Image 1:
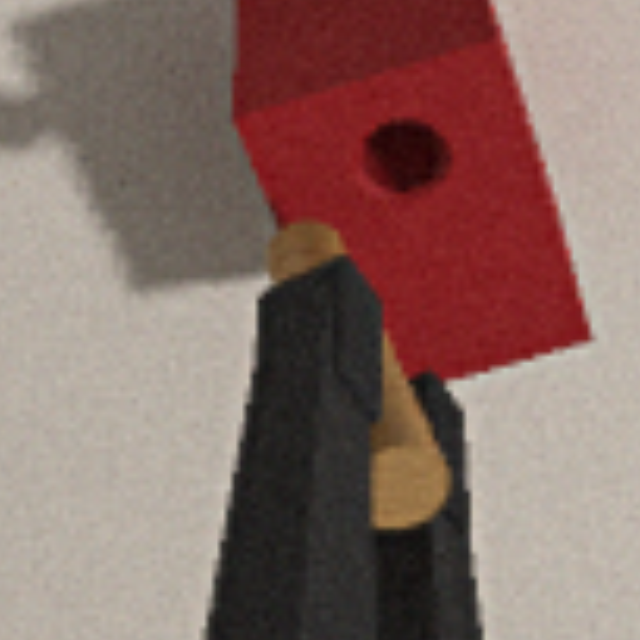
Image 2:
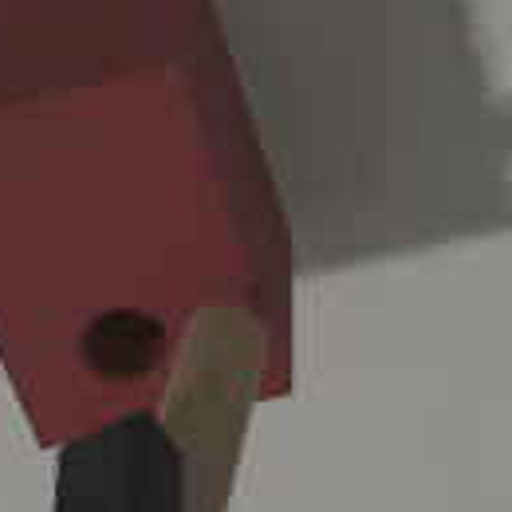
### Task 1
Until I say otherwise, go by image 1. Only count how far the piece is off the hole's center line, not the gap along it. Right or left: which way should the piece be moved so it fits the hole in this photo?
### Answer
right

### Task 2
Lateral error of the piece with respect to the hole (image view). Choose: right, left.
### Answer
Left

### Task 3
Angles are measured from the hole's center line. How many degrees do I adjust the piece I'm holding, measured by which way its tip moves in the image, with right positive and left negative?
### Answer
10°

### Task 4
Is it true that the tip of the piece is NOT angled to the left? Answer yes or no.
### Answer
no

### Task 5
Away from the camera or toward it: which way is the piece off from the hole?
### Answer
away

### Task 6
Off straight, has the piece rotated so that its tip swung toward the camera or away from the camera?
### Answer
Away from the camera

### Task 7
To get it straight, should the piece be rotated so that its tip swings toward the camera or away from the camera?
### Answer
Toward the camera
